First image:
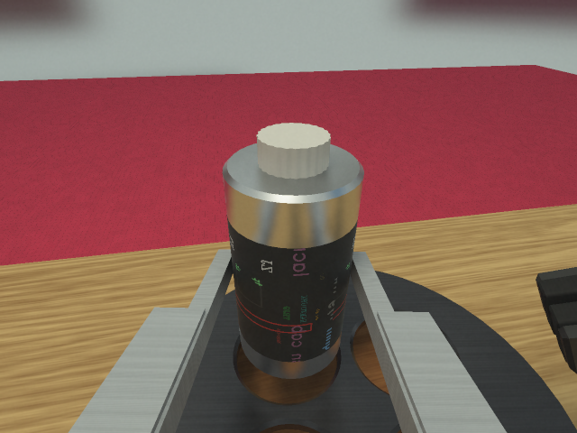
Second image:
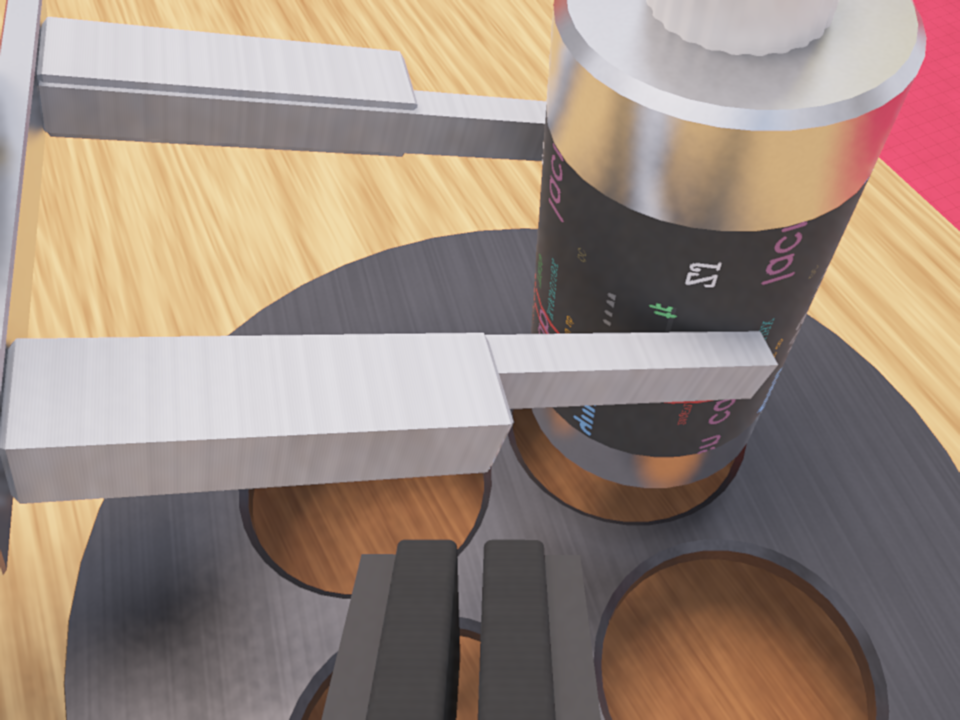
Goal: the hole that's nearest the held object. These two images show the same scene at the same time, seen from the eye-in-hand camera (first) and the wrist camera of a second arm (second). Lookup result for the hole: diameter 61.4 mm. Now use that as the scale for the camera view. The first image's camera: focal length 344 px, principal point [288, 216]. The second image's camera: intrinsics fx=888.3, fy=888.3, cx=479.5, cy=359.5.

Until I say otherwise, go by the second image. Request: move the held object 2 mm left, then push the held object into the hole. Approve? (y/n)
Yes. It's already straight, so go ahead.
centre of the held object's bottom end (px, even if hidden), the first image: [290, 334]
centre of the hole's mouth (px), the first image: [287, 351]
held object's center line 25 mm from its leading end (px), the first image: [291, 304]
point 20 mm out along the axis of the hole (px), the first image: [287, 329]
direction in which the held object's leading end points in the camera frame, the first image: [-0.01, 0.83, 0.55]
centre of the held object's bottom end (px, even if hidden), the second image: [640, 390]
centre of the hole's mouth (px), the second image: [625, 415]
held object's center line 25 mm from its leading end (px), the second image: [655, 331]
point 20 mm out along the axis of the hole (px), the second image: [635, 372]
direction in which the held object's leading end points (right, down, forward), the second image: [0.00, 0.59, 0.81]
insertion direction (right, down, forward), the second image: [0.00, 0.59, 0.81]
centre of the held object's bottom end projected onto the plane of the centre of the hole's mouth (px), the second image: [633, 420]
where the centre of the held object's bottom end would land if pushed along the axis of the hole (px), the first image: [290, 348]
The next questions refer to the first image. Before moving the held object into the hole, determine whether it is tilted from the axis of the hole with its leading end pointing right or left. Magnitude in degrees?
0.0 deg
